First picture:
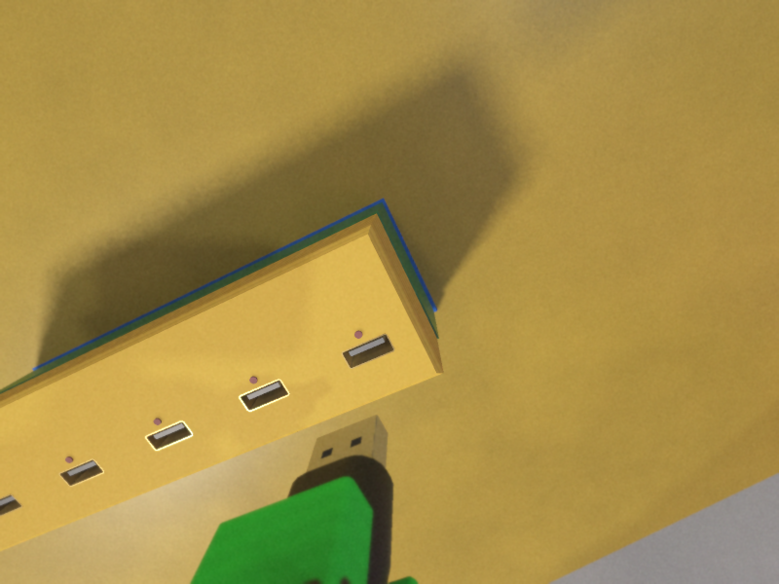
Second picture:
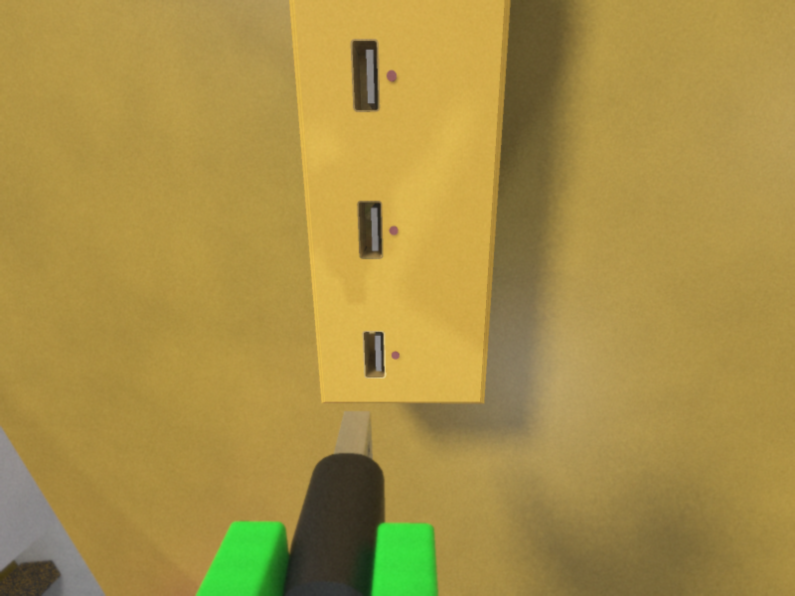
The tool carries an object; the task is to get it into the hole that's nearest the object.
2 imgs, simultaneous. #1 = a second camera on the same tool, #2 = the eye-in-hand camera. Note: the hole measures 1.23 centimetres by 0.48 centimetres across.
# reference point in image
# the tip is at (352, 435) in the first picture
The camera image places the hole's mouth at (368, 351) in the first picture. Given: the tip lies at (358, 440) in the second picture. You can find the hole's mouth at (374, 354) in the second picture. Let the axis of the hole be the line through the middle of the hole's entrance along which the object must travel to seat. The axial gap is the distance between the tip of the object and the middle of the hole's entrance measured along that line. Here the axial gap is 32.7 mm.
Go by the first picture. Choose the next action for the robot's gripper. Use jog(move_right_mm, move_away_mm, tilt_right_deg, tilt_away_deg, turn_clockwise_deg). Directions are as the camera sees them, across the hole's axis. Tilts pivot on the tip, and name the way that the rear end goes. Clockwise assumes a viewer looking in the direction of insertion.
jog(0.0, 0.0, 0, 0, 0)
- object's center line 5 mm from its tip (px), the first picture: (348, 455)
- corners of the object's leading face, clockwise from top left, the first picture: (316, 437), (377, 413), (388, 433), (328, 456)
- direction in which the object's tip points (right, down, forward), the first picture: [0.02, -0.31, 0.95]
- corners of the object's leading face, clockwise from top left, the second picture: (343, 410), (370, 410), (373, 469), (347, 469)
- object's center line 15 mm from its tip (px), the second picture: (347, 511)
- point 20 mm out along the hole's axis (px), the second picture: (366, 399)
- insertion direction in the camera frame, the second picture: [0.01, -0.32, 0.95]
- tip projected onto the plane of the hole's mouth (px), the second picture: (374, 355)
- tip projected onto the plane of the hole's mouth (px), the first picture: (368, 351)
